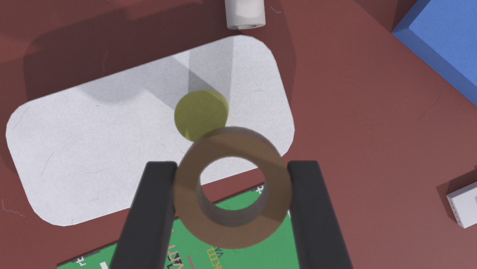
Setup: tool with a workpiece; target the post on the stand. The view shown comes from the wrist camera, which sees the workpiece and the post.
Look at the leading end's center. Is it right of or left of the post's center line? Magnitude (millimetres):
right, 8 mm
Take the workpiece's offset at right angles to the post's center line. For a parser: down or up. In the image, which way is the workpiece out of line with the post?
down
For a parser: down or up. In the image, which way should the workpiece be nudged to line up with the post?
up
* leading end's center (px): (232, 178)
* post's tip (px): (200, 116)
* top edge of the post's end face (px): (200, 90)
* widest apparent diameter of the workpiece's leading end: 106 px
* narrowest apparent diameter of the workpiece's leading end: 103 px
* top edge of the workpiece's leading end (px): (232, 126)
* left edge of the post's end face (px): (174, 117)
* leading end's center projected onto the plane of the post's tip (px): (232, 171)
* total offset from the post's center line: 17 mm
